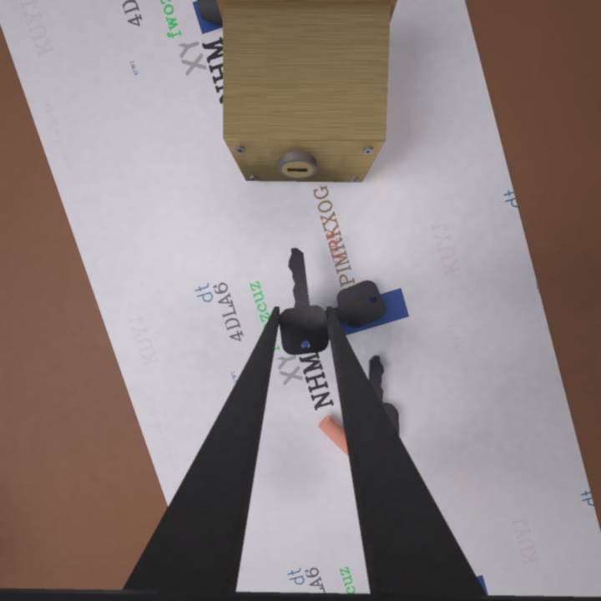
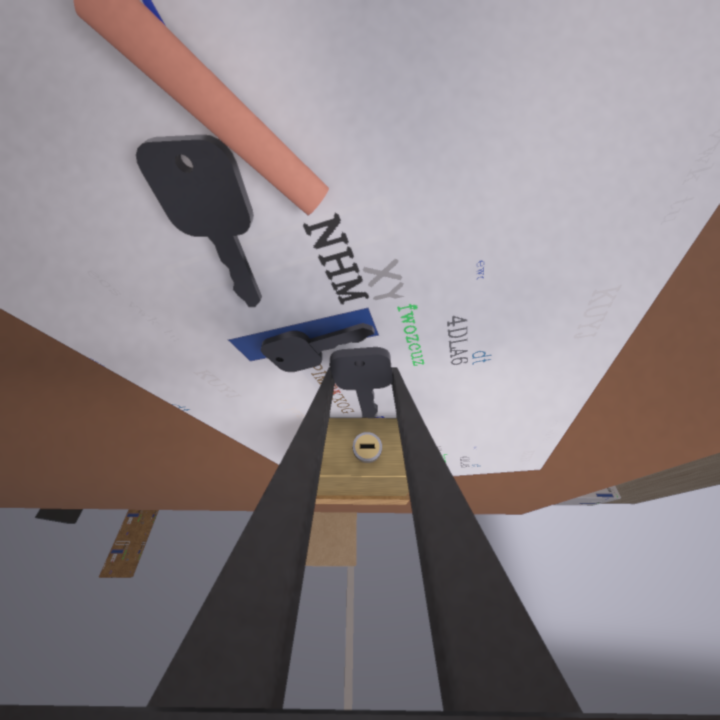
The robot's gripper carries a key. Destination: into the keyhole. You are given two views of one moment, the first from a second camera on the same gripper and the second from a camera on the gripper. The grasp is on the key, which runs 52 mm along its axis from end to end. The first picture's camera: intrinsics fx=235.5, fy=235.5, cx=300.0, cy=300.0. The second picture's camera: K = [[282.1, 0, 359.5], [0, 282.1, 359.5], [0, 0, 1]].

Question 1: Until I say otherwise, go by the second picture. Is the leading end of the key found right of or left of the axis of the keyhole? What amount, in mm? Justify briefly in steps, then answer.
Tip at (371, 416), keyhole at (367, 446)
Gap along the axis ≈ 36.0 mm
Pushed straight in, it lands at (369, 441)
Its miss has a component of 1.6 px right
Scale that way ≈ 1.64 px/mm
Offset = 1.6 / 1.64 = 1.0 mm
Final answer: Right, 1.0 mm
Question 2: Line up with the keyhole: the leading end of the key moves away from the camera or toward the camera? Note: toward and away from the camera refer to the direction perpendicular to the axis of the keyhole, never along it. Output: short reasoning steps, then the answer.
The second picture: tip at (371, 416), keyhole at (367, 446)
The first picture: tip at (293, 248), keyhole at (297, 169)
Let g be the gap along the axis, d the offset away from the second picture's camera, and s the offset to the right in the second picture
s ≈ 1.0 mm
In the second picture it looks 14.9 mm out along the axis: 0.34 g + 0.94 d - 0.01 s = 14.9
In the first picture it looks 33.6 mm out along the axis: 0.9 g + 0.44 d - 0.03 s = 33.6
Solving: g = 36.0 mm, d = 2.9 mm
Final answer: Toward
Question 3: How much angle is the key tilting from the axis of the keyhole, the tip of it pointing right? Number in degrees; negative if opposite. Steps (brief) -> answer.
Tip at (371, 416)
50 mm back along its center line: (358, 356)
If it were straight, that would be at (377, 356)
The difference has a component of 18.7 px left
At about 2.7 px/mm, that's 18.7 / 2.7 = 6.9 mm
Its tail end leans asin(6.9 / 50) = 8° that way, so its tip points right
Final answer: 8
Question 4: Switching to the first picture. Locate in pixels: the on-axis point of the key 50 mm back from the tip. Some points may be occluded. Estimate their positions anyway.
(306, 348)
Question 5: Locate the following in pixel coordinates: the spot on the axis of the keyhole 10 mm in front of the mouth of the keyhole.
(297, 191)
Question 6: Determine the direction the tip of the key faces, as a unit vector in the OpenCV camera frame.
[-0.12, -0.99, -0.06]
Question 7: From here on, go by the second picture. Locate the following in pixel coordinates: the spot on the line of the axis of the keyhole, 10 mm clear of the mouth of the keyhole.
(367, 440)
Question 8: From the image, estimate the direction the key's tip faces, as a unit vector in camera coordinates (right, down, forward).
[0.13, 0.60, 0.79]
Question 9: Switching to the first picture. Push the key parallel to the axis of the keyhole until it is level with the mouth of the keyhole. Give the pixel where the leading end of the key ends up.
(295, 172)
